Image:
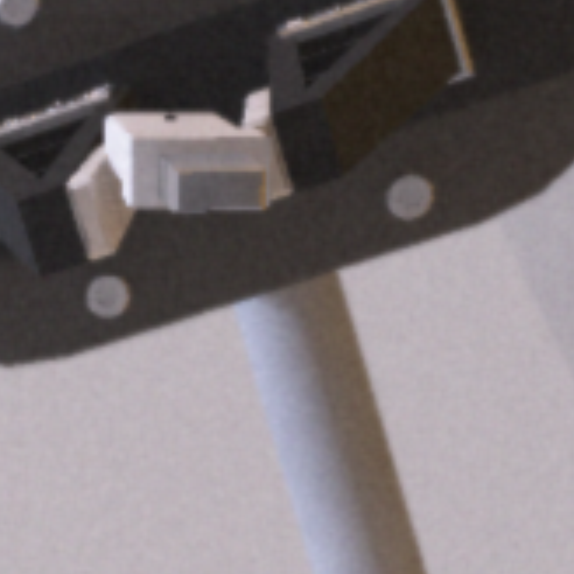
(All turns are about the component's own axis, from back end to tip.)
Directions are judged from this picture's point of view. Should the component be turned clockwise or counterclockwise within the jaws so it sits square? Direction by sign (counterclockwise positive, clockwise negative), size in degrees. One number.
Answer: +19
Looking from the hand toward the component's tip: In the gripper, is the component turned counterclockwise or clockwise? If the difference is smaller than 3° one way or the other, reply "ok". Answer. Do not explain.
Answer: counterclockwise
